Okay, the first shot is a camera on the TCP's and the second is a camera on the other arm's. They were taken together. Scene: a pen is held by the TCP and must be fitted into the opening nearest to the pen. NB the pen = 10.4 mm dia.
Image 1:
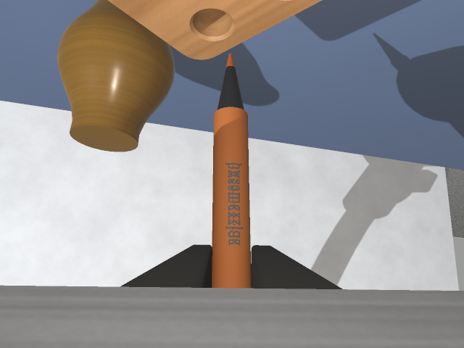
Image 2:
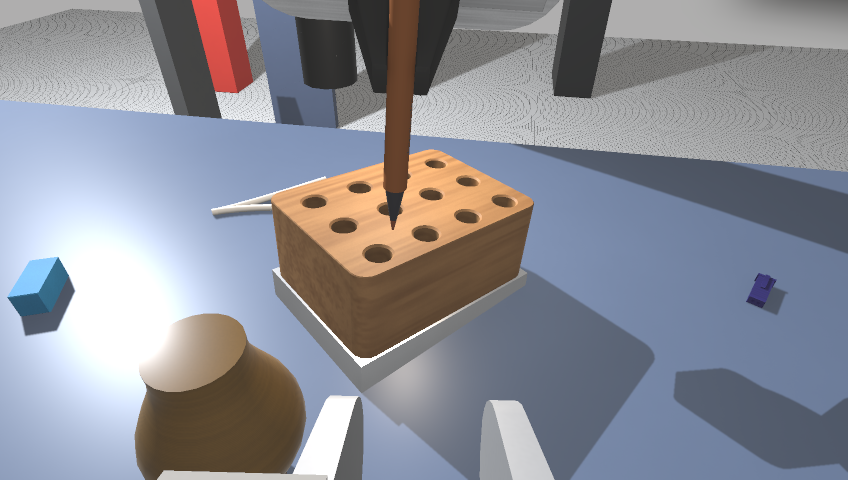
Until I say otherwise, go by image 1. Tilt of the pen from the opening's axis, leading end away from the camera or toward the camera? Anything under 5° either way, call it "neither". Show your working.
If it were straight, the pen would be seen about 51° from end-on
It's seen about 53° from end-on
Its back end leans 53 - 51 = 2° away from the camera, so its leading end points toward the camera
Answer: neither

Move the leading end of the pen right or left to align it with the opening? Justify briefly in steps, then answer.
Leading end at (230, 54), opening at (212, 25)
Gap along the axis ≈ 12.7 mm
Pushed straight in, it lands at (230, 23)
Its miss has a component of 18.6 px right
Scale that way ≈ 2.96 px/mm
Offset = 18.6 / 2.96 = 6.3 mm
Answer: Left

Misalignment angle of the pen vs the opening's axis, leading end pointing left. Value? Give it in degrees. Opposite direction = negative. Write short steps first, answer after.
Leading end at (230, 54)
50 mm back along its center line: (231, 203)
If it were straight, that would be at (228, 202)
The difference has a component of 3.0 px right
At about 3.6 px/mm, that's 3.0 / 3.6 = 0.8 mm
Its back end leans asin(0.8 / 50) = 1° that way, so its leading end points left
Answer: 1
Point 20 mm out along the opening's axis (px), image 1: (210, 75)
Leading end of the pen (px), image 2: (392, 229)
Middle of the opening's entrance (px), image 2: (378, 253)
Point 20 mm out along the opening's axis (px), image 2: (379, 217)
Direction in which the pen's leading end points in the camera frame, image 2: [-0.08, 0.81, 0.58]
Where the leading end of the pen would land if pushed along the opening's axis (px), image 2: (392, 252)

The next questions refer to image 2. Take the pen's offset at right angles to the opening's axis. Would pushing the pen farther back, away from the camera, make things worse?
Yes
